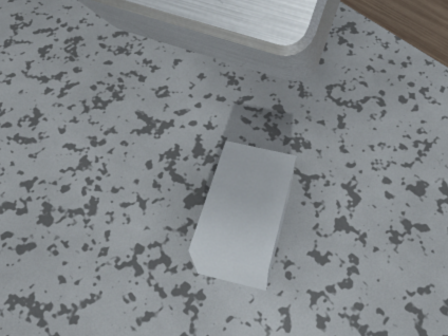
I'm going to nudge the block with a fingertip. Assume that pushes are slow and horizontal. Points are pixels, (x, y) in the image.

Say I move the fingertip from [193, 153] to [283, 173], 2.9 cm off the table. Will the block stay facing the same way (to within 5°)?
No
